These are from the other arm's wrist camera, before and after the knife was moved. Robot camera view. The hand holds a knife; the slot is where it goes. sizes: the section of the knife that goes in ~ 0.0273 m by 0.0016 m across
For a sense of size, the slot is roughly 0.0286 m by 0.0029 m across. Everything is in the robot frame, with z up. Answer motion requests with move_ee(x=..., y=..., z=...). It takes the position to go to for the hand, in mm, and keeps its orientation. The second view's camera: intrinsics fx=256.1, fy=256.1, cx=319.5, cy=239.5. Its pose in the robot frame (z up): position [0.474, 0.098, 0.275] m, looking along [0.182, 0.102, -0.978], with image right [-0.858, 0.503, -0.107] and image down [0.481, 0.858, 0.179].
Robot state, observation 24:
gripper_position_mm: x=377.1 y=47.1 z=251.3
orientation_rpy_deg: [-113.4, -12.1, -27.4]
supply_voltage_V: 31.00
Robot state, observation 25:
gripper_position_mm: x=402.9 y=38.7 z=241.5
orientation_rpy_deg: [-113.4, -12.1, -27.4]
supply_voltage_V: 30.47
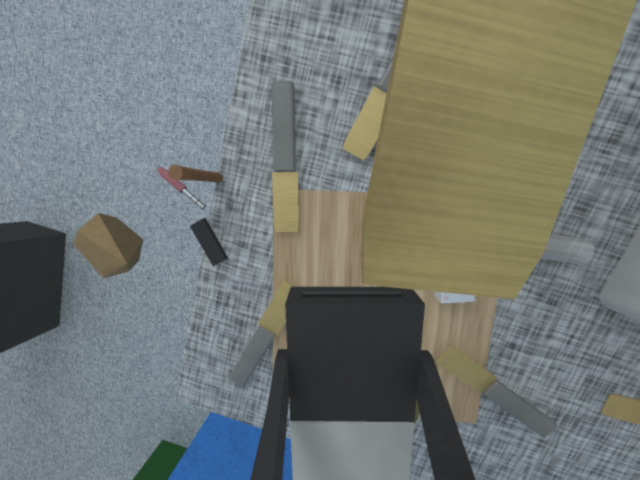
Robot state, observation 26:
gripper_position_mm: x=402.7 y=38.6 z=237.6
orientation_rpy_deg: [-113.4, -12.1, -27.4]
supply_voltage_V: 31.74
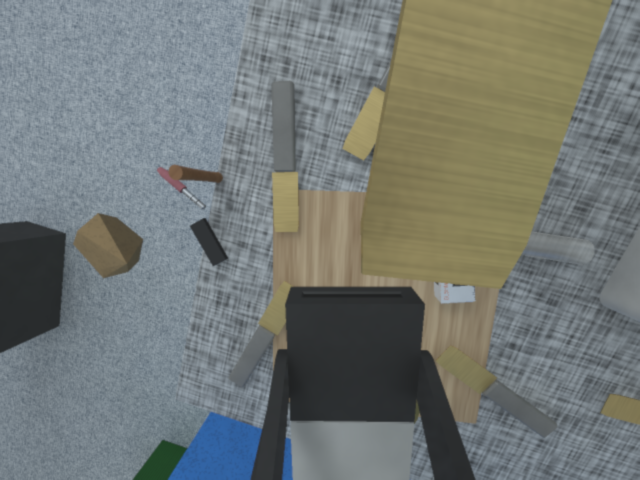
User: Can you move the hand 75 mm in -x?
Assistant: move_ee(x=327.7, y=38.6, z=237.6)
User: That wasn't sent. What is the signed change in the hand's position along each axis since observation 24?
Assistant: x=25.6 y=-8.5 z=-13.7
